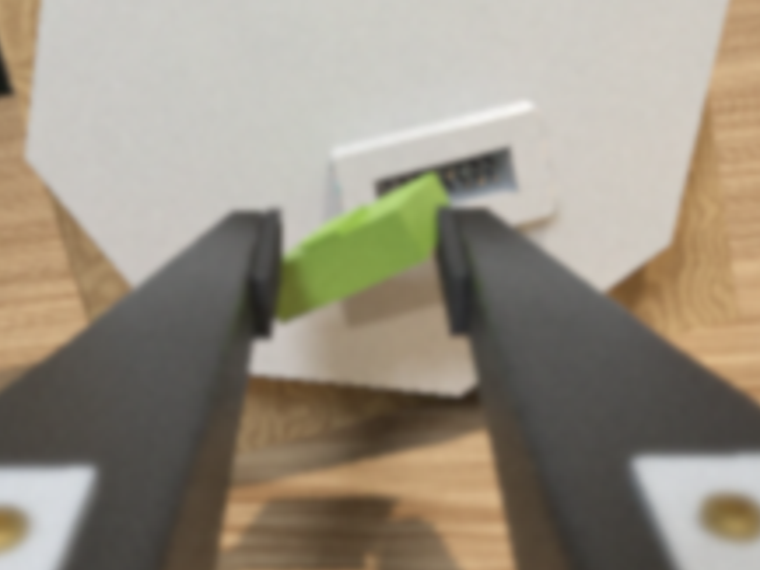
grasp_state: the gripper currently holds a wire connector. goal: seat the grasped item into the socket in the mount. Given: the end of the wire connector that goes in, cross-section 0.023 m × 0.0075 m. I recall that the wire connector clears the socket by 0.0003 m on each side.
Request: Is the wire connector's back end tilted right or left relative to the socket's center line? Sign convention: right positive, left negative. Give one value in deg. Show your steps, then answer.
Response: Leading end at [382, 225]
10 mm back along its center line: [360, 246]
If it were straight, that would be at [393, 243]
The difference has a component of 32.3 px left
At about 6.92 px/mm, that's 32.3 / 6.92 = 4.7 mm
Its back end leans asin(4.7 / 10) = 28° that way, so its leading end points right
So: -28
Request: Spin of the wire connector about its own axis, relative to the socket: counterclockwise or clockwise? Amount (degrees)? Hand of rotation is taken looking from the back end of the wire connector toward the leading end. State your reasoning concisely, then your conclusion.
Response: Across its leading end, its midline runs from [370, 203] to [394, 246]
Matched to the socket, that would run from [377, 201] to [387, 248]
So it's rolled about 18° counterclockwise
So: 18° counterclockwise
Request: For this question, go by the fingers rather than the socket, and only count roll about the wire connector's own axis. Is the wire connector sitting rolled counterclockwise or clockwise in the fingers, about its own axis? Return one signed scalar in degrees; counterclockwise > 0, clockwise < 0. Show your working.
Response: Across its leading end, its midline runs from [370, 203] to [394, 246]
Square in the fingers, that would run from [382, 201] to [382, 248]
So it's rolled about 30° counterclockwise
So: 30
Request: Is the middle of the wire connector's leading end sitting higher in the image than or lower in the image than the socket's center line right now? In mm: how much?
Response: 1.9 mm lower
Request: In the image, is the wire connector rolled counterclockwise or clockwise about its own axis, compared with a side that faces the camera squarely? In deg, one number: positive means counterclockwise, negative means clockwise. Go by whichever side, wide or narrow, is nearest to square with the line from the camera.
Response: -17
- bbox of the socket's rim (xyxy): [372, 145, 519, 227]
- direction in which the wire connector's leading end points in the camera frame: [0.34, -0.29, 0.90]
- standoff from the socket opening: 15.4 mm
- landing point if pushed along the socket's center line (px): [367, 200]
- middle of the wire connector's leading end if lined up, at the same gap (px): [468, 209]
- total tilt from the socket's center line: 28°
